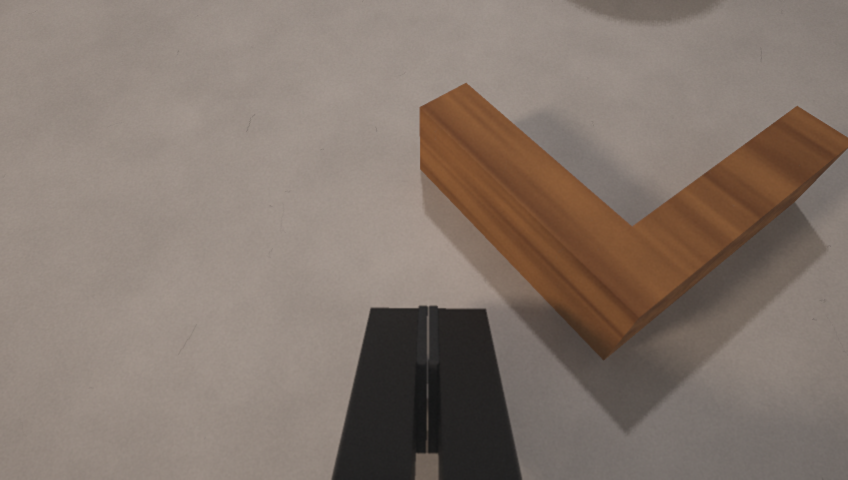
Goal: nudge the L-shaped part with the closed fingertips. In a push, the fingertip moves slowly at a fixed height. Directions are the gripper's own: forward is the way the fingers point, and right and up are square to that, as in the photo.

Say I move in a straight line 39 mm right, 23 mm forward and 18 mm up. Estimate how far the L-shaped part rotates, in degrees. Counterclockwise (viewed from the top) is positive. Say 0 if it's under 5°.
0

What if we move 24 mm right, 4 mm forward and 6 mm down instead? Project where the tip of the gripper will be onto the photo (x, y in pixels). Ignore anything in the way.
[520, 359]

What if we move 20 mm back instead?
[427, 398]

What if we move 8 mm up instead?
[428, 316]

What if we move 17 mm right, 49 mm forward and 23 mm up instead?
[482, 197]

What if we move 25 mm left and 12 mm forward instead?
[334, 321]

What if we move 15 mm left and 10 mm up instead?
[366, 310]
